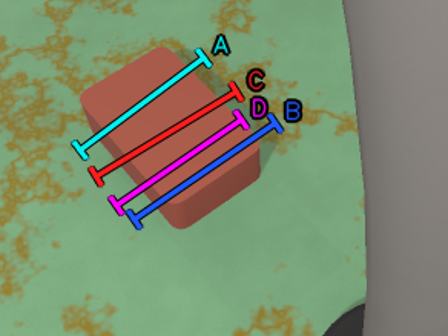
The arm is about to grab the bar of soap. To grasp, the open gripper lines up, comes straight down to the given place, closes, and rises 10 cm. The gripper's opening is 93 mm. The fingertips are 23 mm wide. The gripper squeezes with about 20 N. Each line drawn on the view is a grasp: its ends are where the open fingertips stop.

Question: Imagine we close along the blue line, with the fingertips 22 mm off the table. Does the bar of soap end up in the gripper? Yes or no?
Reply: Yes
